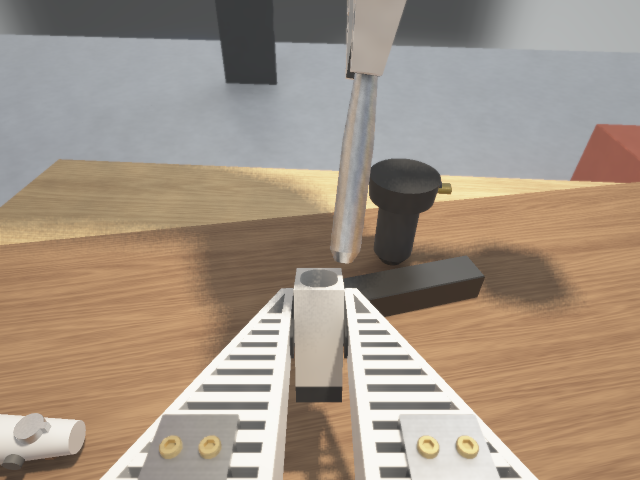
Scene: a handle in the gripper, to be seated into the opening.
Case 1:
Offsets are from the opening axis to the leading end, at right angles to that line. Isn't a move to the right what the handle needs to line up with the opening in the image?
No

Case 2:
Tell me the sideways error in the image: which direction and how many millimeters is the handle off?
Right, 8.4 mm

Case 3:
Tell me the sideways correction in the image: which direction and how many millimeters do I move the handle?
Left, 8.4 mm

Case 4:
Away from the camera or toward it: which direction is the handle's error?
Away from the camera.

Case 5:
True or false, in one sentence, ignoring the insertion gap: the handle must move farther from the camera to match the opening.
False, it must not move farther from the camera.

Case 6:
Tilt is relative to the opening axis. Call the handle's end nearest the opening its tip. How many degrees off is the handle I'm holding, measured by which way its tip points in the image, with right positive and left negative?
-6°

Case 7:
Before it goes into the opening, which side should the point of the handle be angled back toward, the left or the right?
It should be angled back toward the right.

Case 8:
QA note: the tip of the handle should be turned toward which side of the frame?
Right

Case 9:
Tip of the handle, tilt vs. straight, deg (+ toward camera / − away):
9°
